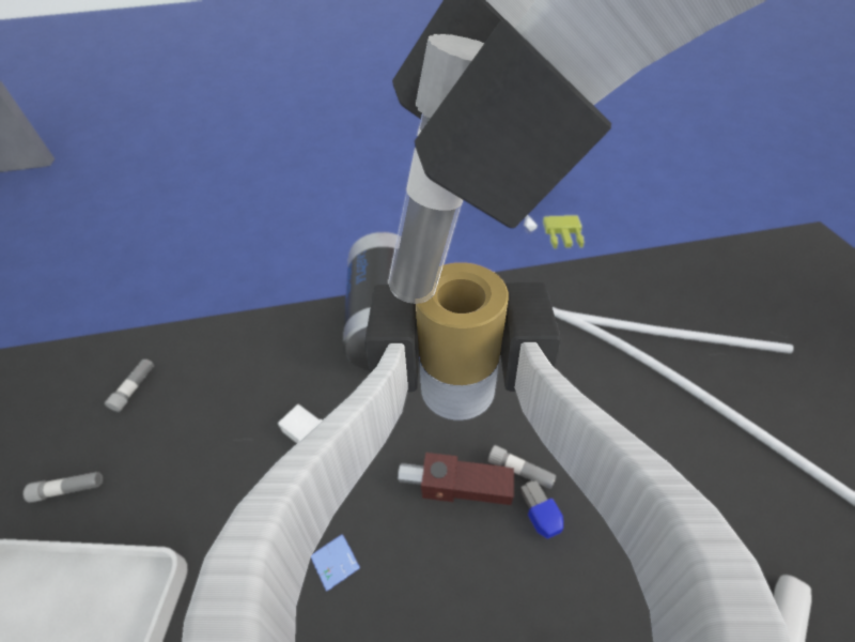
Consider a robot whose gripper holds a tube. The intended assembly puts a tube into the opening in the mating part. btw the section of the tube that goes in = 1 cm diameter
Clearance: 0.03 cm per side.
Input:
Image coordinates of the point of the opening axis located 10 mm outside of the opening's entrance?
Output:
(462, 256)
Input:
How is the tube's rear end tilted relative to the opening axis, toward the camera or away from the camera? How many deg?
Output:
Away, 4 degrees
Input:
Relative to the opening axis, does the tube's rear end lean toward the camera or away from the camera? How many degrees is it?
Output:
Away, 4 degrees
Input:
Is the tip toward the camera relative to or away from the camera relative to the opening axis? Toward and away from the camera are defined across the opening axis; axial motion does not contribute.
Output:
Toward
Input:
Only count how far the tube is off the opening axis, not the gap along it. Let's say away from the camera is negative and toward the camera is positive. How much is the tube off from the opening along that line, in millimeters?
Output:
+2.4 mm
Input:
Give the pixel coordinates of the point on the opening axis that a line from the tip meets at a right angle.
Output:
(461, 280)
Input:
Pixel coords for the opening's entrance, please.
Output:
(461, 292)
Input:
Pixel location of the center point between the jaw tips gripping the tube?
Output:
(447, 150)
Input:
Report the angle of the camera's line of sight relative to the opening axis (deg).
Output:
46 degrees
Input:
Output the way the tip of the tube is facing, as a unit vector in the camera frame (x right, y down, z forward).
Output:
[-0.21, 0.70, 0.68]
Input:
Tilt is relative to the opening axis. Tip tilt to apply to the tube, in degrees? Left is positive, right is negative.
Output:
-14°
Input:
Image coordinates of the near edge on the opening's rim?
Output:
(462, 309)
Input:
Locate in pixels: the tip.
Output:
(411, 288)
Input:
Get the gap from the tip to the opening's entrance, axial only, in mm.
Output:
3.5 mm
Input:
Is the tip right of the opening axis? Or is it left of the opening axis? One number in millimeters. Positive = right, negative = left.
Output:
-10.6
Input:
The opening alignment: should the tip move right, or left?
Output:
Right
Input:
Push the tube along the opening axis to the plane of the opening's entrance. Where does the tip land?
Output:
(412, 300)
